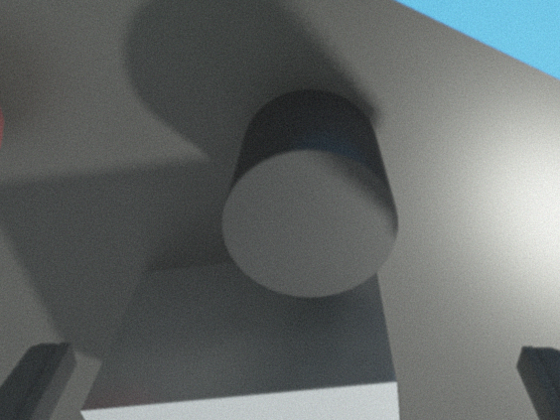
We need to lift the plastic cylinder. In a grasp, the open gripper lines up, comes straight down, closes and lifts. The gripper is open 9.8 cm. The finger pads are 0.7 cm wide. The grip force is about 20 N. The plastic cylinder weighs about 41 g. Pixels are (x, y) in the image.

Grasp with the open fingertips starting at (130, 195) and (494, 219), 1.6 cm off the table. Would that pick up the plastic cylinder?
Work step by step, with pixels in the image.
Way in: clear.
The fingers overlap it by 2.3 cm from their tips.
Width at the pads: 3.7 cm
Once gripped, the pads press on it about 20° from head-on.
Weight: about 41 g
Center of mass: (310, 187), 0.8 cm horizontally from the middle of where it's gripped
The pads can hold that.
Answer: Yes
